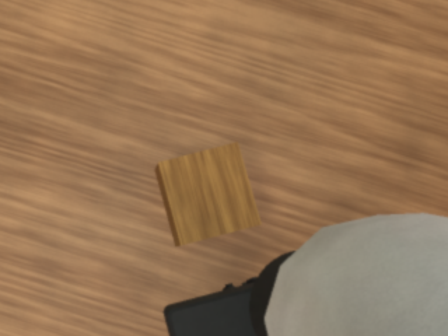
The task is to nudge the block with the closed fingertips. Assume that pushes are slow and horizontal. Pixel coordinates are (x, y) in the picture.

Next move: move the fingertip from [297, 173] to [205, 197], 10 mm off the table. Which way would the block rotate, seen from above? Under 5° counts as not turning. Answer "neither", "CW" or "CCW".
neither
